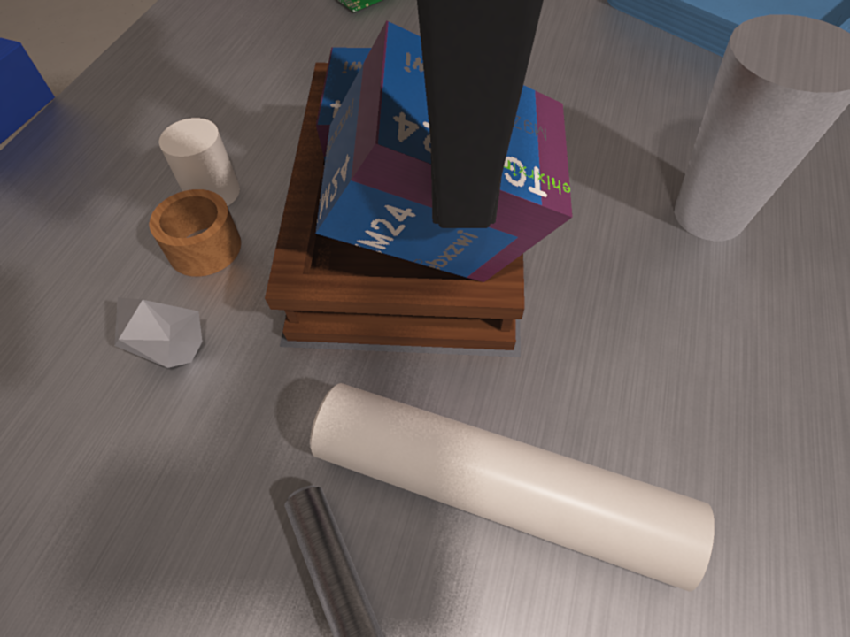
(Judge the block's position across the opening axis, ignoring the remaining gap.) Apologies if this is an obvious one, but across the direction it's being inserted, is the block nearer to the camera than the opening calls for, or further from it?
nearer

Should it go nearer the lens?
No

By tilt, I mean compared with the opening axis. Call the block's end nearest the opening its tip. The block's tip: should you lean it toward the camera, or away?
toward

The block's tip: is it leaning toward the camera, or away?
away

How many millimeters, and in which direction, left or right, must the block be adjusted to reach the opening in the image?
4.4 mm, left

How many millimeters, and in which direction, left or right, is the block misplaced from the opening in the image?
4.4 mm, right

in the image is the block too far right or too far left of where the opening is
too far right

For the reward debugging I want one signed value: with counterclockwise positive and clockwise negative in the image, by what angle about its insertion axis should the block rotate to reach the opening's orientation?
-2°

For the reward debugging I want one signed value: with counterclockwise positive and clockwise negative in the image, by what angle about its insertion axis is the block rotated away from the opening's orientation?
2°

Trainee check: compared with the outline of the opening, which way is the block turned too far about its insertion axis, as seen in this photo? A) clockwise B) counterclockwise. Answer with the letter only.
B

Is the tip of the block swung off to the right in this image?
No.
